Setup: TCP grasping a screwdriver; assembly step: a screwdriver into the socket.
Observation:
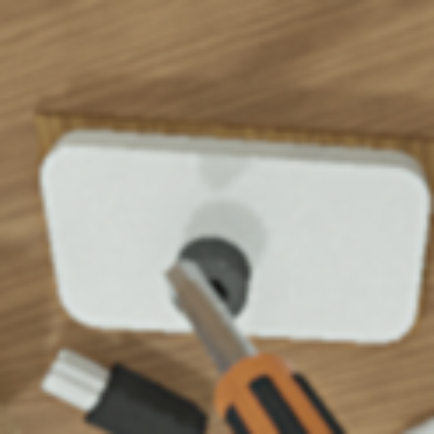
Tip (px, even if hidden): (179, 274)
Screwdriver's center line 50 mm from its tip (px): (261, 397)
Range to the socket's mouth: 23.5 cm
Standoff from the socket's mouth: 6.7 mm
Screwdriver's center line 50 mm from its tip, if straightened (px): (143, 402)
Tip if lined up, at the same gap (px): (205, 308)
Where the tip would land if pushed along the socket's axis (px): (183, 260)
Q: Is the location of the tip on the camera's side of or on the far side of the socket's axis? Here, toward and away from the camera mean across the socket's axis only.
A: Camera's side
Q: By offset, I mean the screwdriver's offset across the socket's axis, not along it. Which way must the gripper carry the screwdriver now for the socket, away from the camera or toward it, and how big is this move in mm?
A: Away from the camera, 7.5 mm.
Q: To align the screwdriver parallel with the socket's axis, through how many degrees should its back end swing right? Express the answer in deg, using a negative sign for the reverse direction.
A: -26.8
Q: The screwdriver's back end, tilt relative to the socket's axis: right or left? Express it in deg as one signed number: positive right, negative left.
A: 26.8
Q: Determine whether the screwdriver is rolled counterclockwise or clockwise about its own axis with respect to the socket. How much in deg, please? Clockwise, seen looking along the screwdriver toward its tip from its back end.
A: Clockwise, 21.3 degrees
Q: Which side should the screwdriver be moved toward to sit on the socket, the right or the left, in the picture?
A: right
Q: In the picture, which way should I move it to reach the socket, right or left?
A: right
